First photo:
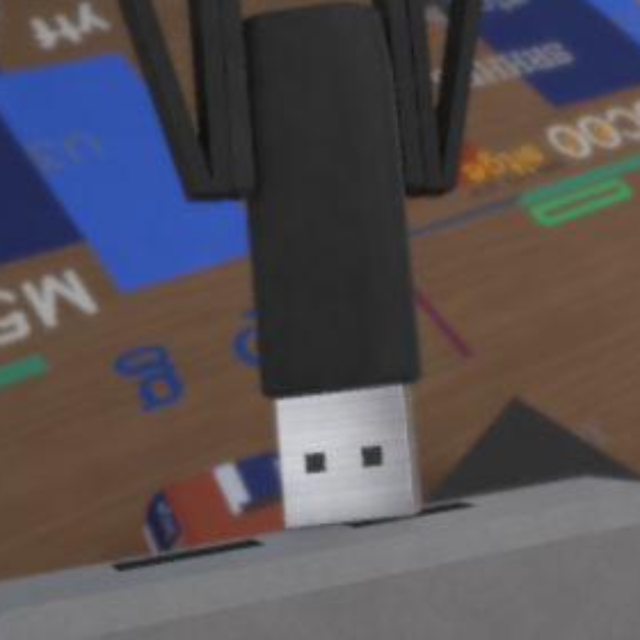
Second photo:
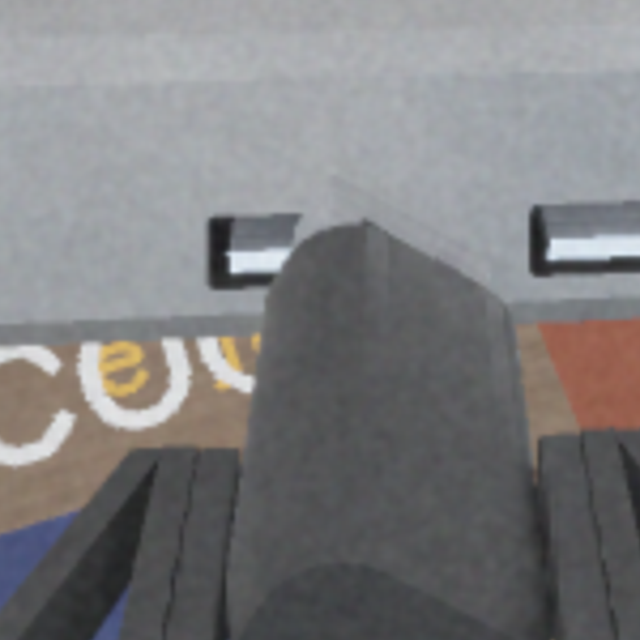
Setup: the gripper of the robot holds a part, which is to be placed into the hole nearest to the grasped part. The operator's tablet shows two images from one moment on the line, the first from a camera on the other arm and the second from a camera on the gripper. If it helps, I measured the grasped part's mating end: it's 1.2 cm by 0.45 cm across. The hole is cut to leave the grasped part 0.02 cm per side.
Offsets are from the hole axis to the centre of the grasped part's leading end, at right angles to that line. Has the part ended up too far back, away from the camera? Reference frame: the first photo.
No

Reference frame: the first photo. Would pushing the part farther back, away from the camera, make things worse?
No

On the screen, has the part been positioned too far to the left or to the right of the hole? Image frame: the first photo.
It has been positioned too far to the left.

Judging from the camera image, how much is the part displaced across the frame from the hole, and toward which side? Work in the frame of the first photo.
5 mm toward the left

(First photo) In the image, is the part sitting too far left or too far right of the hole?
Left

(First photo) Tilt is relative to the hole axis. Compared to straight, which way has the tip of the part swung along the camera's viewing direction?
Toward the camera

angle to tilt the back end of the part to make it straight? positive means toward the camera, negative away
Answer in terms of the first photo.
+4°
